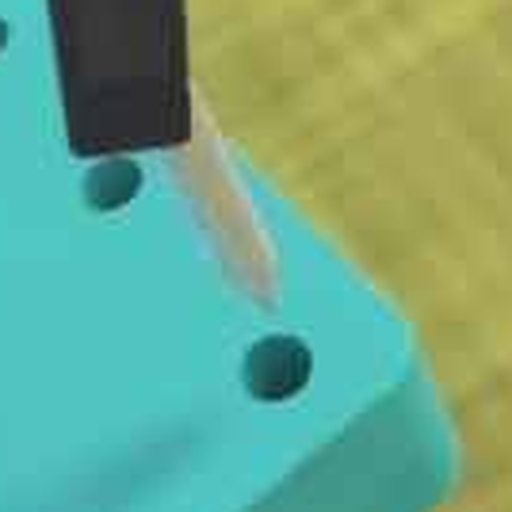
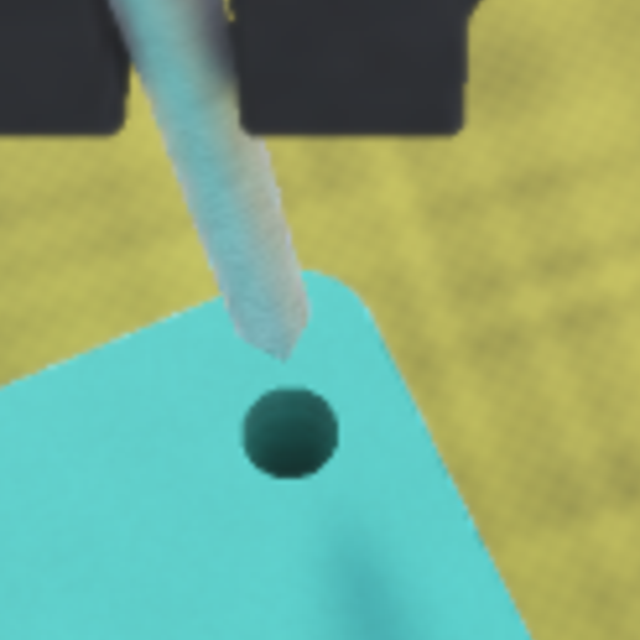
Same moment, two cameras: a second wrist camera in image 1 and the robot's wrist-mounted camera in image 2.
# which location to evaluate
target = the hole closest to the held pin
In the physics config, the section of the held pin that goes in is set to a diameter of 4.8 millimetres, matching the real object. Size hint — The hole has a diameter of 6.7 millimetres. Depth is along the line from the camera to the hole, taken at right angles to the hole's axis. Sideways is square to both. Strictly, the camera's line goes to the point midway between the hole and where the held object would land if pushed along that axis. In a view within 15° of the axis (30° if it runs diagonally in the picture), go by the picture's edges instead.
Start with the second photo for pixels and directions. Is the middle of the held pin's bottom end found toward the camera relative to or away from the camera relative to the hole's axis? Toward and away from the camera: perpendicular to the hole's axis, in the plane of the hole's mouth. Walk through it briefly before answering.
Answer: The second photo: bottom at (284, 355), hole at (290, 432)
The first photo: bottom at (272, 310), hole at (275, 367)
Let g be the gap along the axis, d the offset away from the second photo's camera, and s the offset to the right in the second photo
s ≈ 0.3 mm
In the second photo it looks 4.9 mm out along the axis: 0.33 g + 0.94 d = 4.9
In the first photo it looks 4.1 mm out along the axis: 0.53 g - 0.11 d - 0.84 s = 4.1
Solving: g = 8.7 mm, d = 2.2 mm
Answer: Away

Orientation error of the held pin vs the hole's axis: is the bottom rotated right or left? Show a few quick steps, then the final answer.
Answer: Bottom at (284, 355)
30 mm back along its center line: (211, 133)
If it were straight, that would be at (255, 134)
The difference has a component of 43.7 px left
At about 20.24 px/mm, that's 43.7 / 20.24 = 2.2 mm
Its upper end leans asin(2.2 / 30) = 4° that way, so its bottom points right
Answer: Right

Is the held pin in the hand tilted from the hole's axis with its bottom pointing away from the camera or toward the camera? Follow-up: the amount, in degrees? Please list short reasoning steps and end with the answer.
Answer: If it were straight, the held pin would be seen about 22° from end-on
It's seen about 23° from end-on
Its upper end leans 23 - 22 = 1° away from the camera, so its bottom points toward the camera
Answer: 1 degree toward

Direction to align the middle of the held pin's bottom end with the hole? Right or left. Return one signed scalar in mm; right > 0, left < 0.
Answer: -0.3
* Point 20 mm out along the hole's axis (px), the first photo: (202, 245)
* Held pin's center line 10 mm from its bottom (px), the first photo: (234, 238)
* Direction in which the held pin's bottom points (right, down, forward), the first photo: [0.30, 0.61, 0.73]
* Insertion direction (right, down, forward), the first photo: [0.29, 0.55, 0.78]
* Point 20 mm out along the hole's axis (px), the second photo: (274, 319)
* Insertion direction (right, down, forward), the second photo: [0.00, 0.37, 0.93]
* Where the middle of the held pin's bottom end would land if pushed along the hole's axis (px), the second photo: (290, 401)
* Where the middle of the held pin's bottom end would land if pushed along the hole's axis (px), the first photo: (299, 359)
